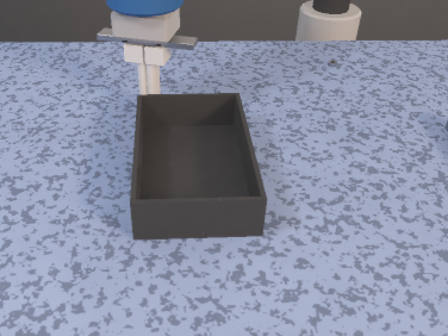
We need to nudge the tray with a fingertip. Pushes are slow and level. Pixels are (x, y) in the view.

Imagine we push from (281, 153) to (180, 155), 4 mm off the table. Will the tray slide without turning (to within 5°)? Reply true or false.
false
